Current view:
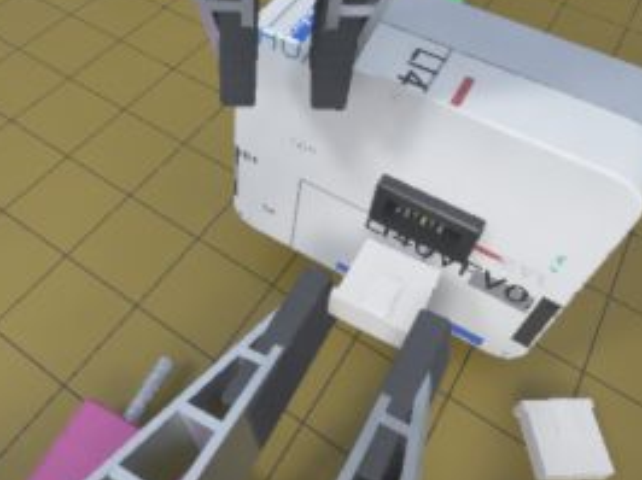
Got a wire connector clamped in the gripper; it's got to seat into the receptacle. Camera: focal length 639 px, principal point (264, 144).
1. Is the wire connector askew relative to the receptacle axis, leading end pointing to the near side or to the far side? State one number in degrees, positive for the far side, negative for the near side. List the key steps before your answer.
If it were straight, the wire connector would be seen about 56° from end-on
It's seen about 54° from end-on
Its rear end leans 56 - 54 = 2° to the near side, so its leading end points to the far side
=> 2

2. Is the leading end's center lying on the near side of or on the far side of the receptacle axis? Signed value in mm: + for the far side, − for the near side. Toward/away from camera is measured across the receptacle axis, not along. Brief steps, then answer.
Leading end at (401, 261), receptacle at (420, 225)
Gap along the axis ≈ 7.2 mm
Pushed straight in, it lands at (414, 238)
Its miss has a component of 14.3 px to the far side
Scale that way ≈ 2.67 px/mm
Offset = 14.3 / 2.67 = 5.4 mm
=> 5.4

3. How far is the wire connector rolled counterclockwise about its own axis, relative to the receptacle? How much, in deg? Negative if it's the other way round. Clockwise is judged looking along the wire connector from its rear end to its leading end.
4

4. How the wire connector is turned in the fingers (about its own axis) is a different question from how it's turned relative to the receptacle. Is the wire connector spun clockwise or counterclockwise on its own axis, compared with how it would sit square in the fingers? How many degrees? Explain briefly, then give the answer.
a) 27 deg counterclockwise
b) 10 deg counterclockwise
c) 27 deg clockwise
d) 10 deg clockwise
Across its leading end, its midline runs from (366, 245) to (438, 278)
Square in the fingers, that would run from (366, 250) to (439, 274)
So it's rolled about 10° clockwise
=> d

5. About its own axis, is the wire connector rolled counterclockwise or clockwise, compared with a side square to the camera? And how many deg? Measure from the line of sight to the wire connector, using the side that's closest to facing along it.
7 deg counterclockwise

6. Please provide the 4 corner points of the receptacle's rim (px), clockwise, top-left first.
(387, 198), (462, 235), (453, 252), (381, 217)

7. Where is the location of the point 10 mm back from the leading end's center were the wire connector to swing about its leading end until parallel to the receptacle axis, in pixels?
(383, 296)

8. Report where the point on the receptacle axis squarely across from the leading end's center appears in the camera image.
(408, 249)
